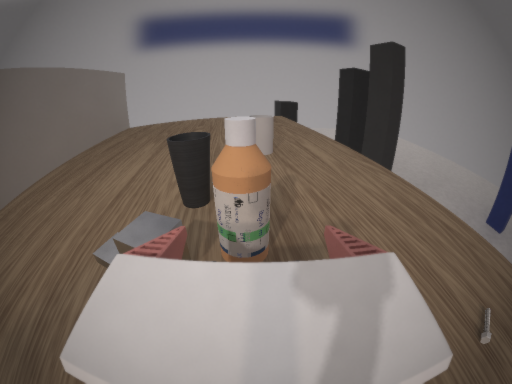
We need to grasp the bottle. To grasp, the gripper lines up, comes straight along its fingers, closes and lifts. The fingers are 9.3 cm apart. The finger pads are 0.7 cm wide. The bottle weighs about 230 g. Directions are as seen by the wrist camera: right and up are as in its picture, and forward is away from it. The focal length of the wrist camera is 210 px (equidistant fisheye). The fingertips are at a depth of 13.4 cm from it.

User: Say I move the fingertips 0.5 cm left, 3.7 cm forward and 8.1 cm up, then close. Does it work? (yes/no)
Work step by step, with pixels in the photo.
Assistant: Open fingertips: (195, 128) and (303, 127)
Their height above the table: 14.7 cm
Way in: clear.
The fingers overlap it by 0.2 cm from their tips.
They only catch its edge, so the first finger pushes it aside.
Answer: no

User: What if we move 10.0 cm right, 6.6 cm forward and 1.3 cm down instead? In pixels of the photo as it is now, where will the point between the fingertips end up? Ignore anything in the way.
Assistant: (351, 229)

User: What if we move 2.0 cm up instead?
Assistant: (255, 200)

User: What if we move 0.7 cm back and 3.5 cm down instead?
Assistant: (255, 284)

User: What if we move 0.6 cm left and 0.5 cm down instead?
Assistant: (246, 238)

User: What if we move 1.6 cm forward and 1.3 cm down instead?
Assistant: (255, 245)

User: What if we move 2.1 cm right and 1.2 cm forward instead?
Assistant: (285, 228)

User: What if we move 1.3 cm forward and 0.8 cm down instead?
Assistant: (255, 239)

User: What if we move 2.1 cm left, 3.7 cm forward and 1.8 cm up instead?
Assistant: (229, 201)
